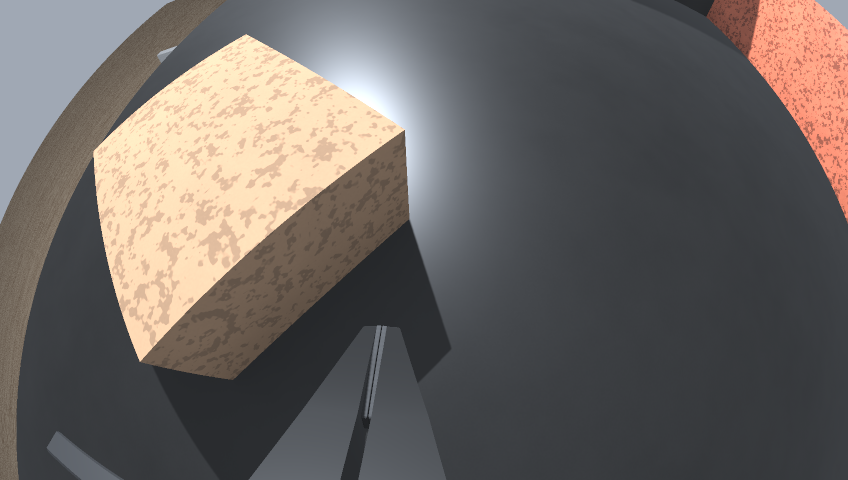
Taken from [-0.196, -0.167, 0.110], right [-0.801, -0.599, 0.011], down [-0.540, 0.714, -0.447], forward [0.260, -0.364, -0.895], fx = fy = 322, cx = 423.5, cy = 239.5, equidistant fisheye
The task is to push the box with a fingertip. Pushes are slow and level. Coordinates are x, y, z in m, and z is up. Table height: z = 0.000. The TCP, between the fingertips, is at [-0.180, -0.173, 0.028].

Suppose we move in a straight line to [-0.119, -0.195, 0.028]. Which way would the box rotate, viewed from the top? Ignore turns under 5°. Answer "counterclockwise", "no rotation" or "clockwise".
counterclockwise

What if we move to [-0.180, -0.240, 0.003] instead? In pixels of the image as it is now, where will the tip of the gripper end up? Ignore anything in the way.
[496, 208]
